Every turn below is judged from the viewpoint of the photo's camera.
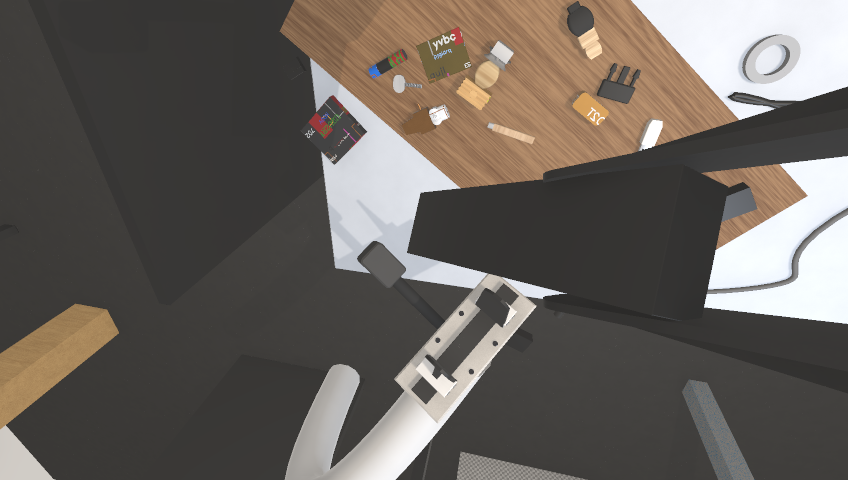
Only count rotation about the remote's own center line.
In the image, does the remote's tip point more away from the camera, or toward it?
away
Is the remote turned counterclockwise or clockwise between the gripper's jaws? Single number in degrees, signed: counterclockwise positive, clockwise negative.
-12
